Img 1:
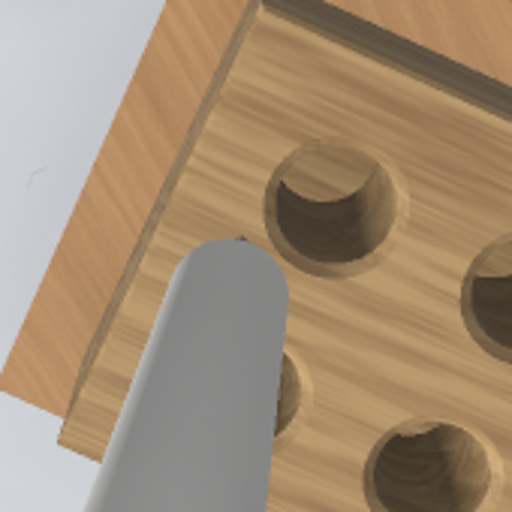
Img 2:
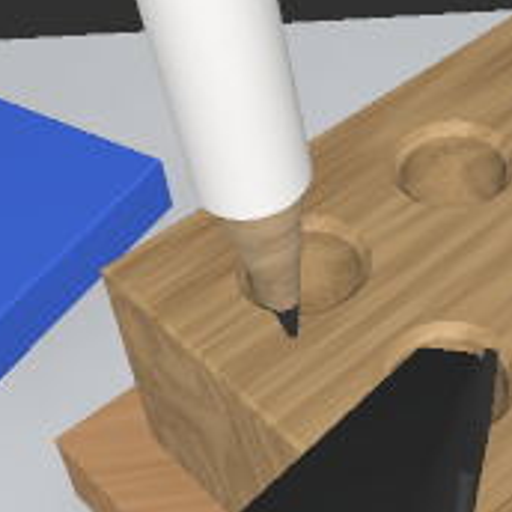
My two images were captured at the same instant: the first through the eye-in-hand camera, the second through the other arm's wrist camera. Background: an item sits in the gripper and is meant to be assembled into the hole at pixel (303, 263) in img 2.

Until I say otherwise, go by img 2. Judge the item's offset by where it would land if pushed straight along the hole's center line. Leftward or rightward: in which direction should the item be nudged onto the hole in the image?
Rightward

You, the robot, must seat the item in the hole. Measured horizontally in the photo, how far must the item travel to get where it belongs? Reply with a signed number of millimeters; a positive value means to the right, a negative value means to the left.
+3.4 mm

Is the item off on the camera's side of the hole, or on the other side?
the camera's side

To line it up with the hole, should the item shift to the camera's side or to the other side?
the other side

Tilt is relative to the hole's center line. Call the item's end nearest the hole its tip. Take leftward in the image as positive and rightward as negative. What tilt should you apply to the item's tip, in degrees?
3°

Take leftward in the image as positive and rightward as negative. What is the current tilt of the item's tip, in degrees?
-3°
